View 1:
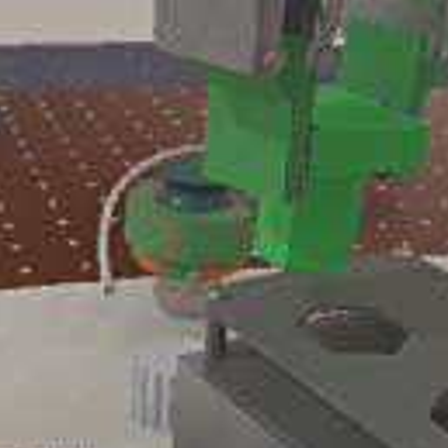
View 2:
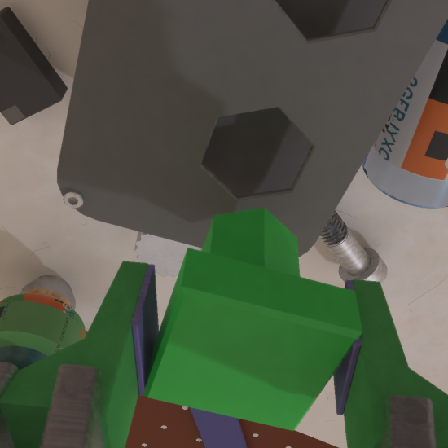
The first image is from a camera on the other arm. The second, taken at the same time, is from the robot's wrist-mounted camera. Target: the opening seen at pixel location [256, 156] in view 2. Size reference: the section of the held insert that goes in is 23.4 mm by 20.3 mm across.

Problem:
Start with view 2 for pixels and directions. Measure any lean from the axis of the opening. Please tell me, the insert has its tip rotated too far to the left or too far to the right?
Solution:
Too far to the right.
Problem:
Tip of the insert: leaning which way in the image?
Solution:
Right
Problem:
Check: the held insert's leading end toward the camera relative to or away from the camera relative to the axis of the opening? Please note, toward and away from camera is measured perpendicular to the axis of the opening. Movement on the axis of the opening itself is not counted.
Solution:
away
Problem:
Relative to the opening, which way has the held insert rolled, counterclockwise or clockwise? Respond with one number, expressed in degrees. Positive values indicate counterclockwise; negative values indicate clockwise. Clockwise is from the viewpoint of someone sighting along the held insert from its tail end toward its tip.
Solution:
2
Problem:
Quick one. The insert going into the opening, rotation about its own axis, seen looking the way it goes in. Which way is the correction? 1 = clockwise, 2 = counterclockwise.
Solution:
1
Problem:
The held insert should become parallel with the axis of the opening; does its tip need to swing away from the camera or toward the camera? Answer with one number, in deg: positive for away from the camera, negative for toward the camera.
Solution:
-1
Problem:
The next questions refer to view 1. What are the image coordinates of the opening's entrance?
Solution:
(354, 327)
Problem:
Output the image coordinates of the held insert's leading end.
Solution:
(301, 258)
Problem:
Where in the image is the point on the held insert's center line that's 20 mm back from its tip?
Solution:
(314, 177)
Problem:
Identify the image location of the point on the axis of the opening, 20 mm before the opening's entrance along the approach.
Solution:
(366, 247)
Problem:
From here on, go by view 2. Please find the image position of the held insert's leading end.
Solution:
(248, 241)
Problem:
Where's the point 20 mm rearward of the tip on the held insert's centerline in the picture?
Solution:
(246, 302)
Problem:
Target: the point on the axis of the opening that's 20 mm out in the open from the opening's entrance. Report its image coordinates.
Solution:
(259, 207)
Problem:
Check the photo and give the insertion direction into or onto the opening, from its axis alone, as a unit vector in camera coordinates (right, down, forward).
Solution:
[0.03, -0.60, 0.80]
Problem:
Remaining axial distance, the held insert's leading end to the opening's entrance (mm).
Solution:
11.1 mm
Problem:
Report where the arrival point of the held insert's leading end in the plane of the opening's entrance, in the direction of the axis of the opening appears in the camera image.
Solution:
(247, 212)
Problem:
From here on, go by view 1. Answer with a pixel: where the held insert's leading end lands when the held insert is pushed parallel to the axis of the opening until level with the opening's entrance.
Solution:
(296, 301)
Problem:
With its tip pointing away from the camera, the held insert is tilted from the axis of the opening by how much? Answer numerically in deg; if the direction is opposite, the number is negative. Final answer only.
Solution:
-2
